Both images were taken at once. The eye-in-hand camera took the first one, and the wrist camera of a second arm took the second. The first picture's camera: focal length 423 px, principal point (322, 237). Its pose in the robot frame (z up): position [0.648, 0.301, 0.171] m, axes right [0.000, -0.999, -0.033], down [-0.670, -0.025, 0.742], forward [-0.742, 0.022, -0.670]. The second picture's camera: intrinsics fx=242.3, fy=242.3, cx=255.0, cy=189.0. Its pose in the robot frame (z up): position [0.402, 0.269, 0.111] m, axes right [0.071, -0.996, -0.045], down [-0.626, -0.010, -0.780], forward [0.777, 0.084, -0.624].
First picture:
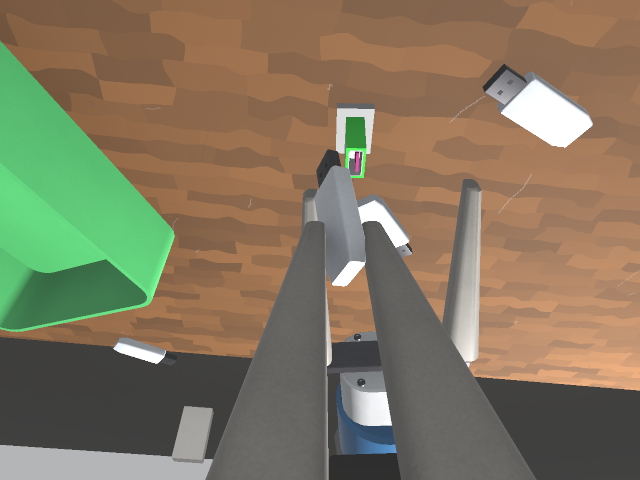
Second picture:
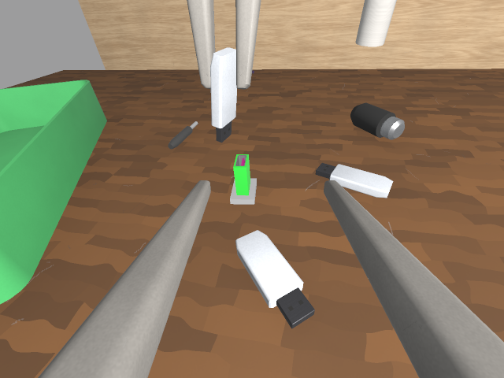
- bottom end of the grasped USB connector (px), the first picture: (326, 161)
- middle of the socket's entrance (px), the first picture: (355, 163)
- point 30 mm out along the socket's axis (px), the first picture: (356, 213)
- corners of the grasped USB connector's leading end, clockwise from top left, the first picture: (327, 148), (338, 151), (326, 172), (315, 170)
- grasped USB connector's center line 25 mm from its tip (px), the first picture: (336, 210)
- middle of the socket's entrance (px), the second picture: (241, 160)
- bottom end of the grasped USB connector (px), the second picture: (223, 137)
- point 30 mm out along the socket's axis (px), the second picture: (237, 116)
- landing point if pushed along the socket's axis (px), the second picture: (225, 152)
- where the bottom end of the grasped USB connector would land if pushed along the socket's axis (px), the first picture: (327, 143)
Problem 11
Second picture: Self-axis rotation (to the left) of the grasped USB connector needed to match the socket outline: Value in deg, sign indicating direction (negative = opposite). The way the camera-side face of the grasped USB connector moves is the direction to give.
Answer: -22
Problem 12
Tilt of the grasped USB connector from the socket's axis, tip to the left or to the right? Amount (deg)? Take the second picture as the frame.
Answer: 8° left
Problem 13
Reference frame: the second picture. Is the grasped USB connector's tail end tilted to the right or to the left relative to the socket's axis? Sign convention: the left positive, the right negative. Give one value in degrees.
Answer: -8
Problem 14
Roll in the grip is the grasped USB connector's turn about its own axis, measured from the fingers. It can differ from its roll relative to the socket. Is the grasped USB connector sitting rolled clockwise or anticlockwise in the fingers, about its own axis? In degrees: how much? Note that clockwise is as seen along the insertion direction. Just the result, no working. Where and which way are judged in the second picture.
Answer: 23° clockwise
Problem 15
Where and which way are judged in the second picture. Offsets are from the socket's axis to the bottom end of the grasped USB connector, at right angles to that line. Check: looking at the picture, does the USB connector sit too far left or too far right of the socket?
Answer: Too far left
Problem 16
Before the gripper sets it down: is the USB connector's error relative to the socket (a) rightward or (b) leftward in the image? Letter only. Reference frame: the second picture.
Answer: b
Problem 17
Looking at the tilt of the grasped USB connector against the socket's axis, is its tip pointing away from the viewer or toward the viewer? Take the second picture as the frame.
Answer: away
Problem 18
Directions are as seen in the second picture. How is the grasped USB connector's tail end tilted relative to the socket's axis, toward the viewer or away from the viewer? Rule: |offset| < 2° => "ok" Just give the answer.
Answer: toward
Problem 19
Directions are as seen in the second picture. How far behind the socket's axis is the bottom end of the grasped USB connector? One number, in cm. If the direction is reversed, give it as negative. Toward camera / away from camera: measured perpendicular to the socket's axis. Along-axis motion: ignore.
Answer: +1.21
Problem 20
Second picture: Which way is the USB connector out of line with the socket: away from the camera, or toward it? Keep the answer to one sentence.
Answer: It is out of line away from the camera.
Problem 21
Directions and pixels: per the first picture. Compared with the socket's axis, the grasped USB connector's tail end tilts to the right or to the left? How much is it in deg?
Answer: 9° right
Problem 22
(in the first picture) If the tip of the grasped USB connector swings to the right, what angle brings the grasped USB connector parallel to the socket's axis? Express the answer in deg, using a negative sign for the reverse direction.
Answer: +9
